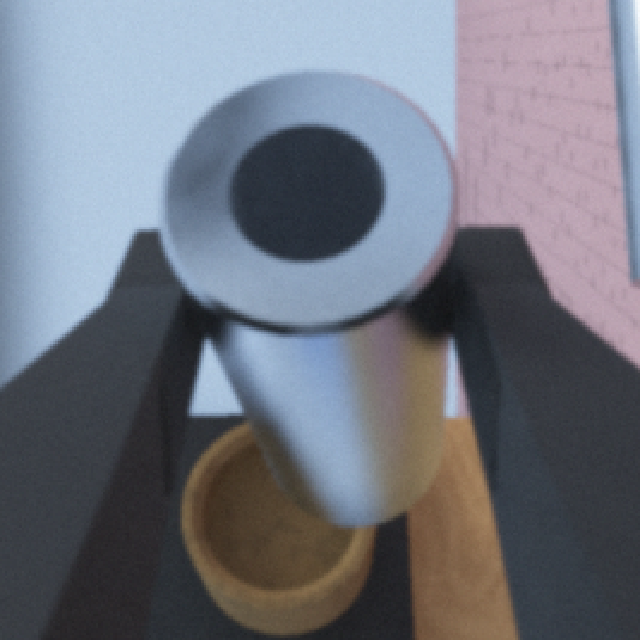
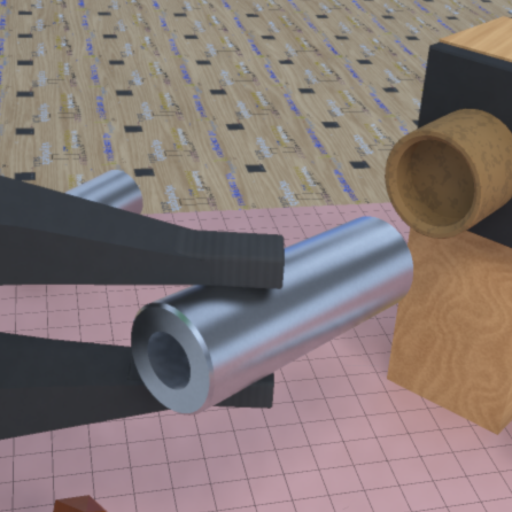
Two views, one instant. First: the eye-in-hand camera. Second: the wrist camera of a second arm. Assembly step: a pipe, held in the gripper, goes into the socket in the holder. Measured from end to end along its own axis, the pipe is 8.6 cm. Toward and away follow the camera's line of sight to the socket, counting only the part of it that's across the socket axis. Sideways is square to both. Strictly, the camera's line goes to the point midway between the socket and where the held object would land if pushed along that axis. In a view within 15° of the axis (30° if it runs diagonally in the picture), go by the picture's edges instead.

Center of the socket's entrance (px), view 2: (431,185)
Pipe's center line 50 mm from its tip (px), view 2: (266,313)
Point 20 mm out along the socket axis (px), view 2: (398,204)
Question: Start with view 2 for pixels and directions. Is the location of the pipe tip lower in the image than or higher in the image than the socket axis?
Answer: Lower
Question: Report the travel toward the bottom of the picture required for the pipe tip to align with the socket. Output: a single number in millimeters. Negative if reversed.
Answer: -11
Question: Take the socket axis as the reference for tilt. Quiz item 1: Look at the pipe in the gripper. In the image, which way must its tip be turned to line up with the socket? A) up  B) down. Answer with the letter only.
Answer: A
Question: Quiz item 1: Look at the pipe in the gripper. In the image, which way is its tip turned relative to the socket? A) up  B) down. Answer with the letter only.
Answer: B
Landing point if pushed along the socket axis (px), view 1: (351,494)
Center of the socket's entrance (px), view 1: (279,509)
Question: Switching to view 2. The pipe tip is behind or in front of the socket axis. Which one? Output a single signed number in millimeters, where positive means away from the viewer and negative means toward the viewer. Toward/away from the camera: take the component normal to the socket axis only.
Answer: 8
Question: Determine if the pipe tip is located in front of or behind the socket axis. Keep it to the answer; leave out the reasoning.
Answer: Behind
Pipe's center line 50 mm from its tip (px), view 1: (332,326)
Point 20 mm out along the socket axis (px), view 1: (274,480)
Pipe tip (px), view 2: (373,262)
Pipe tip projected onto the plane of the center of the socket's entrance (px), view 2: (431,225)
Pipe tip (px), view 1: (354,437)
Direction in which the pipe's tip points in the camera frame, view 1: [0.08, 0.43, 0.90]
